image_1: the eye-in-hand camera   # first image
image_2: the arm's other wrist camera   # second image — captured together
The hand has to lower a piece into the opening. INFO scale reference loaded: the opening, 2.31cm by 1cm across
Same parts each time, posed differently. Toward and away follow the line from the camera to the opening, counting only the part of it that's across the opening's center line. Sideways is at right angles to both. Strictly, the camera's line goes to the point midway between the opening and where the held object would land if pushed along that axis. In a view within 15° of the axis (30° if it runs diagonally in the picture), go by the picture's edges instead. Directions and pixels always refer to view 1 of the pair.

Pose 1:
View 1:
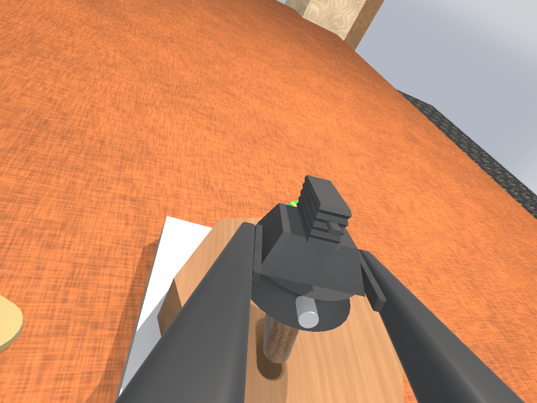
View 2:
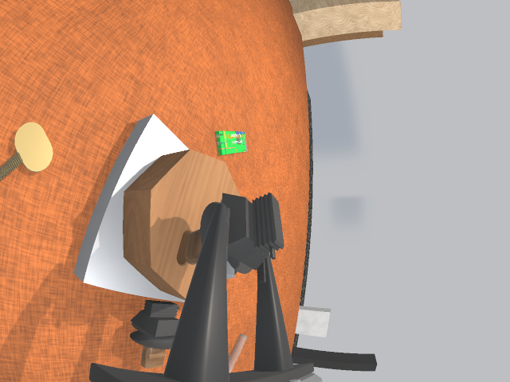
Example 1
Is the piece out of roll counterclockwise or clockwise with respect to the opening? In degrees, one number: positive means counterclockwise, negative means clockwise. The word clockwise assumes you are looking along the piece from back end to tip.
-9
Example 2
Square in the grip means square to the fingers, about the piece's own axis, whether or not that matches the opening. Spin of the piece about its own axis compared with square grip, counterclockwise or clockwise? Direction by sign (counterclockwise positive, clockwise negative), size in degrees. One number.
1
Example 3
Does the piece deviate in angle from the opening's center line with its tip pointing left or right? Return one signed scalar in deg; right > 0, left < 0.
18
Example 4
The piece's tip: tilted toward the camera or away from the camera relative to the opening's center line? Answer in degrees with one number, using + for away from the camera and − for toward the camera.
-9

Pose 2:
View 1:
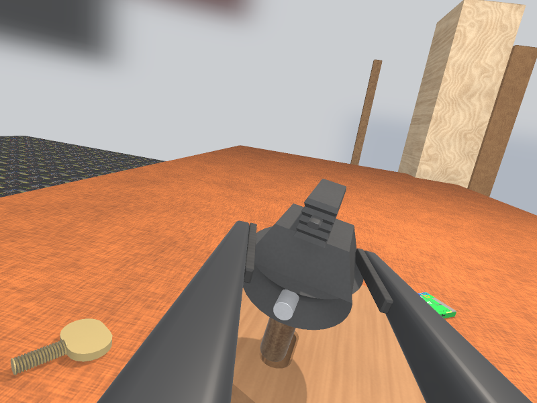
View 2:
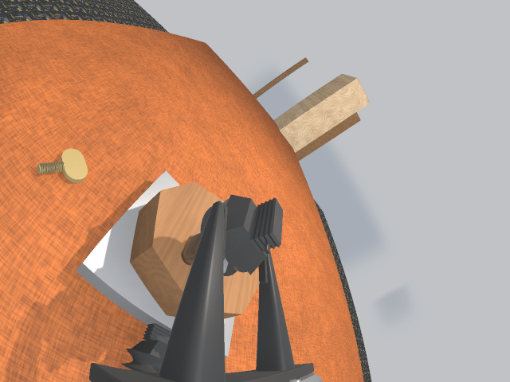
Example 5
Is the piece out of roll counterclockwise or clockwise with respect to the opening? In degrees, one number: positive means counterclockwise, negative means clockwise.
-1
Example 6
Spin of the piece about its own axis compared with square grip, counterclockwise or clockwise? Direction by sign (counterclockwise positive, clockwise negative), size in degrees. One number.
-19
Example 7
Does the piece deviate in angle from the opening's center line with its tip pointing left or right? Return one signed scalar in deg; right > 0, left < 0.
-7
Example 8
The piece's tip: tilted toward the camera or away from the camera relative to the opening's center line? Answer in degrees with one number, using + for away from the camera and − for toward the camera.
5

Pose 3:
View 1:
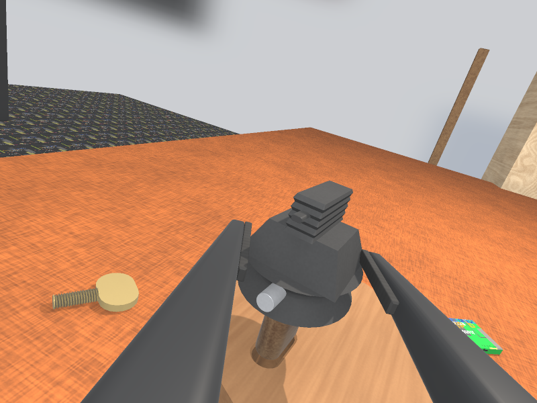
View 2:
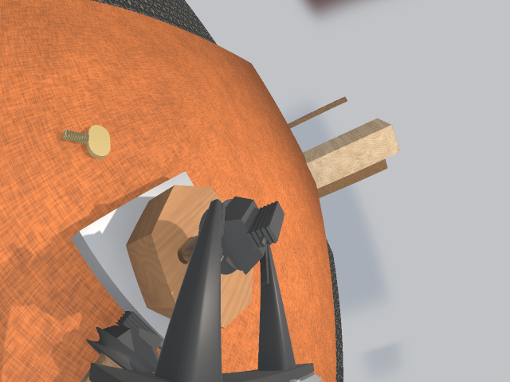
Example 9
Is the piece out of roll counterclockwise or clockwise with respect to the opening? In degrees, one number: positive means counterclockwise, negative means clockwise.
0
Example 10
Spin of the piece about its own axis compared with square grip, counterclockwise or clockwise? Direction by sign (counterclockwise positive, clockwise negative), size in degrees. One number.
-30
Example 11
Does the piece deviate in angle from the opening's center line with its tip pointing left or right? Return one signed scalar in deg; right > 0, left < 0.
0
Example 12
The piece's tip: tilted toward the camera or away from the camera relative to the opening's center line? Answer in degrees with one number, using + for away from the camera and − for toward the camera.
0

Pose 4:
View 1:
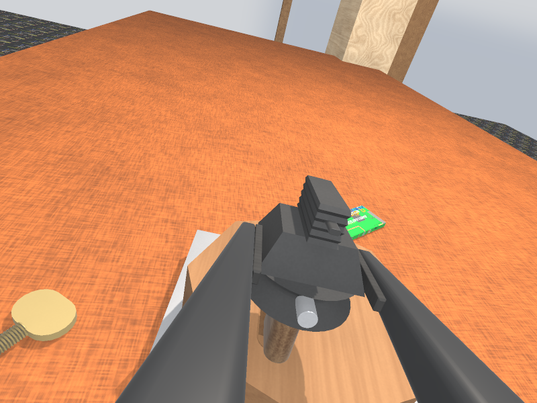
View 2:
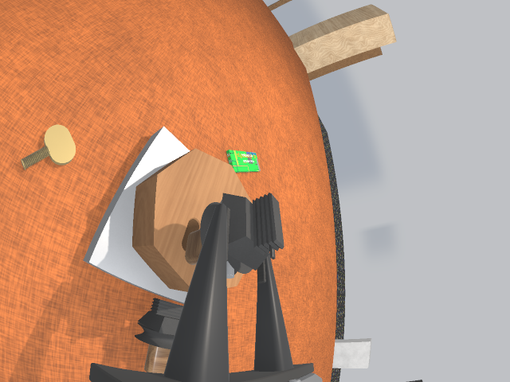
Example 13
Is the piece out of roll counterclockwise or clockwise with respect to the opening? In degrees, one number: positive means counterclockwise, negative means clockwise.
0
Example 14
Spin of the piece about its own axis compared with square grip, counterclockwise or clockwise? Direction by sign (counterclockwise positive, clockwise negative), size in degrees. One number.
0
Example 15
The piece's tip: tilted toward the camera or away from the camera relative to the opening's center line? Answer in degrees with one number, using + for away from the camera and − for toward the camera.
-12

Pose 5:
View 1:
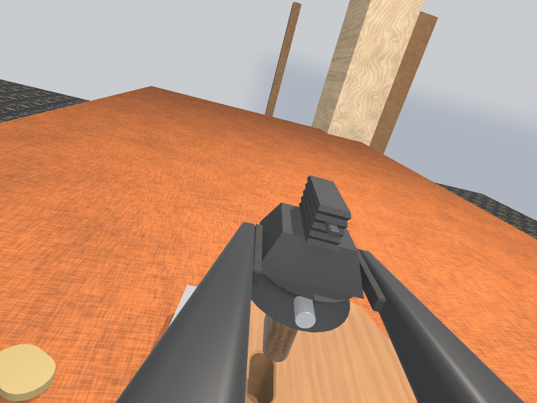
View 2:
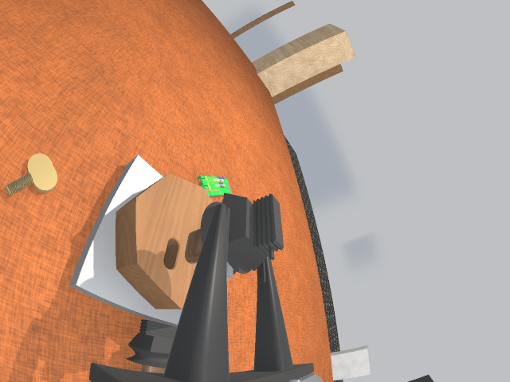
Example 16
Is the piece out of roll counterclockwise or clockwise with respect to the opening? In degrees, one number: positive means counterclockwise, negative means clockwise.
0
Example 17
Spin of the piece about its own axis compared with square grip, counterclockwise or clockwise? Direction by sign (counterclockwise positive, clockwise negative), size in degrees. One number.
-1
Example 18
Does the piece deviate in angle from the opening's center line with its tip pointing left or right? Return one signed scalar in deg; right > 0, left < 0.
-1
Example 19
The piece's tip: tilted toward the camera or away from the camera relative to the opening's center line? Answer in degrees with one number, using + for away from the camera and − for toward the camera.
0
